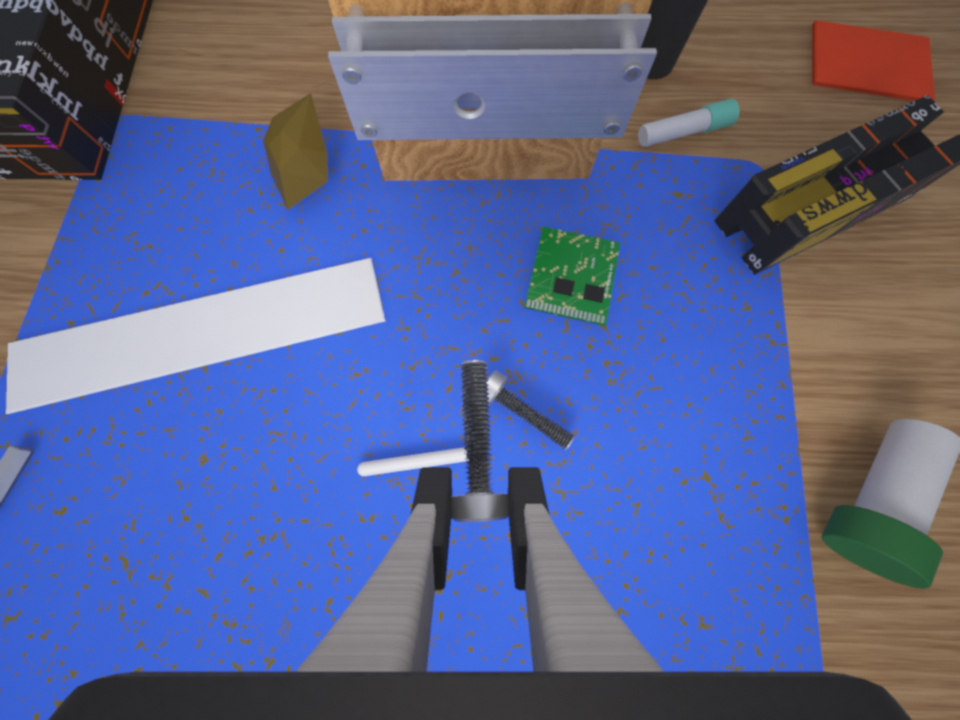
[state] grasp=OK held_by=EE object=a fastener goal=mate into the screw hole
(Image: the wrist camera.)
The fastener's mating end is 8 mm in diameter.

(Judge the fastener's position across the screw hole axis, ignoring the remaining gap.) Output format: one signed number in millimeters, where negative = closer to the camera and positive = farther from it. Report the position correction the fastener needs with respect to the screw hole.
-2.1
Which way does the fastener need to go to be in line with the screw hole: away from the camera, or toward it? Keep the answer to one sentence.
It needs to go toward the camera.
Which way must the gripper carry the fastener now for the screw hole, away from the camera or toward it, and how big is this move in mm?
Toward the camera, 2.1 mm.
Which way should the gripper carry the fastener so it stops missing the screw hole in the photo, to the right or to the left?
It should carry it to the left.
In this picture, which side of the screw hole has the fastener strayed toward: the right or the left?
It has strayed toward the right.
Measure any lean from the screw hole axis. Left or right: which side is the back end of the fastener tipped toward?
Right
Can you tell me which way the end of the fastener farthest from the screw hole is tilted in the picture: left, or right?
Right
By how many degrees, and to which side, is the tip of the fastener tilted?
2° to the left
